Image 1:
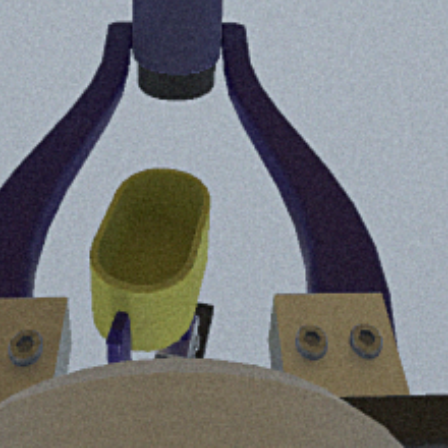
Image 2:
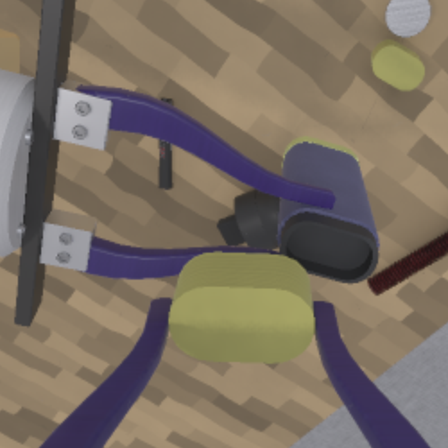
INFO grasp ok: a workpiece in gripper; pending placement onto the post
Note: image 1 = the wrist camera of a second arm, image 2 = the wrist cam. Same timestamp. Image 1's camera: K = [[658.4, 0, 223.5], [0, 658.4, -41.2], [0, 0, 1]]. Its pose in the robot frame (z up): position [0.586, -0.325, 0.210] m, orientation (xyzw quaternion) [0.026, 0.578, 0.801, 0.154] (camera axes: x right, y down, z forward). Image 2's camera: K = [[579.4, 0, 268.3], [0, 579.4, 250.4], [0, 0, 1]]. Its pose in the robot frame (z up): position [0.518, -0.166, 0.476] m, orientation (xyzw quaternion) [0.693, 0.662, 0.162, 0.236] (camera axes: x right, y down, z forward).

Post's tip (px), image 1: (176, 65)
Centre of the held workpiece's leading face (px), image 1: (153, 222)
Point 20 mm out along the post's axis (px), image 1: (175, 125)
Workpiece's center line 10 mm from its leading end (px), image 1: (153, 251)
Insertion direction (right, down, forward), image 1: [0.04, -0.93, -0.35]
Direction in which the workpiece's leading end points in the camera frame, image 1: [0.05, -0.92, -0.40]
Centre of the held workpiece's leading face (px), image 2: (244, 288)
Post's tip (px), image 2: (329, 253)
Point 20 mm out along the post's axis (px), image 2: (331, 281)
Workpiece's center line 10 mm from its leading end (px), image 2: (243, 306)
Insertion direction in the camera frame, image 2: [0.05, -0.47, 0.88]
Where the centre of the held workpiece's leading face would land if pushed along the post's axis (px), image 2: (251, 245)
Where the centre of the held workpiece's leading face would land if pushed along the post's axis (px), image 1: (154, 123)
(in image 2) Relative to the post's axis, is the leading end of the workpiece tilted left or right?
Left
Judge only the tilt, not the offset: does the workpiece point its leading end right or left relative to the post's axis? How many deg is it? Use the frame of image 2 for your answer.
3° left
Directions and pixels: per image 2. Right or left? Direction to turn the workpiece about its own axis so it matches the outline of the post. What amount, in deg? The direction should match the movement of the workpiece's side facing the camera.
13° right
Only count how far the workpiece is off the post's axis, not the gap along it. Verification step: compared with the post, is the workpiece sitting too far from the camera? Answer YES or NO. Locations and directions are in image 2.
NO
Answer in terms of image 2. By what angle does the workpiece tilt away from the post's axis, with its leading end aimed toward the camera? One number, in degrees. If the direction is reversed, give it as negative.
1
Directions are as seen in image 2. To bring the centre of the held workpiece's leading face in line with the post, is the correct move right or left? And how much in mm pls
28.1 mm right
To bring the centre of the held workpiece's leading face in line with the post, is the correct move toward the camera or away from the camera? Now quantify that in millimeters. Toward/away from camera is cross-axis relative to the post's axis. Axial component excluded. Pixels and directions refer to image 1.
27.6 mm away
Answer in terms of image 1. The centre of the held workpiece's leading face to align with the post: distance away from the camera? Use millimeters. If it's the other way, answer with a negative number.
27.6
